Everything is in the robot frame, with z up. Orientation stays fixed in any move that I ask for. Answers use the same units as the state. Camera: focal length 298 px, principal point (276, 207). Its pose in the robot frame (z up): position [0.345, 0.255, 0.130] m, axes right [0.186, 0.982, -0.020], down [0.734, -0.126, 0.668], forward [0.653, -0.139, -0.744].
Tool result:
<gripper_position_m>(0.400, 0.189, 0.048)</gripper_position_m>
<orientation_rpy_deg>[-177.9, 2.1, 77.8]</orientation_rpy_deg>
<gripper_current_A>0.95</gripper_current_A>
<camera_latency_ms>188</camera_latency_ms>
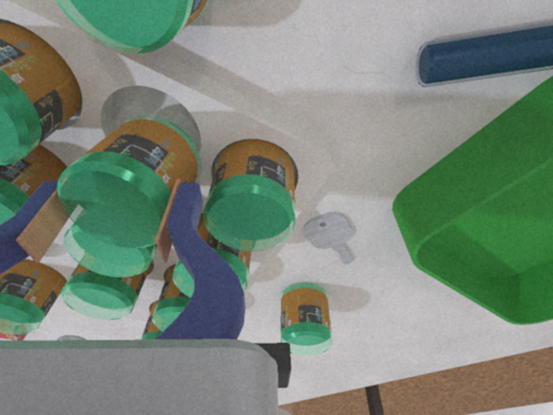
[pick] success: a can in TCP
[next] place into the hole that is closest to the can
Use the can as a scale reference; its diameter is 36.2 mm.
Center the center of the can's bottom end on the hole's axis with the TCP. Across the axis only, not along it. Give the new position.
(0.391, 0.189, 0.048)
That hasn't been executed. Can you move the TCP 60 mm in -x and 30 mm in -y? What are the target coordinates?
(0.340, 0.159, 0.048)
